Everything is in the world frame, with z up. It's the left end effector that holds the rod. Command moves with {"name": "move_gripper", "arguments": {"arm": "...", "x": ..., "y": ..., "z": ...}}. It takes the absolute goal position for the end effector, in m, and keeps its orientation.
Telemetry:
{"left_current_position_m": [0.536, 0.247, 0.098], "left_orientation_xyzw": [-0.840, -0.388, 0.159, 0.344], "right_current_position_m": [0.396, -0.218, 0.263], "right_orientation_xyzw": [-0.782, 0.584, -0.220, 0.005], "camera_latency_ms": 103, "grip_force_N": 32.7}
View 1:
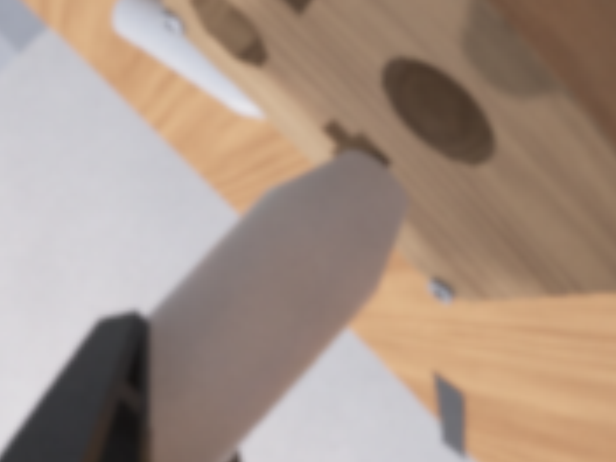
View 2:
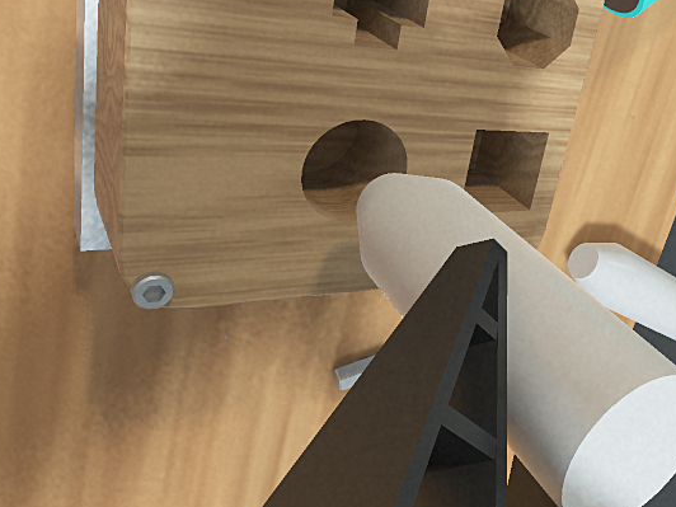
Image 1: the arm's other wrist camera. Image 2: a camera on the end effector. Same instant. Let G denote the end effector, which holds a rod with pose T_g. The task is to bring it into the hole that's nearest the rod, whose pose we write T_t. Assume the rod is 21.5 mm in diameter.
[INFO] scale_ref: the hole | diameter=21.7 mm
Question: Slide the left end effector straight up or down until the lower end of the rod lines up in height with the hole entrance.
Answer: {"name": "move_gripper", "arguments": {"arm": "left", "x": 0.536, "y": 0.247, "z": 0.083}}
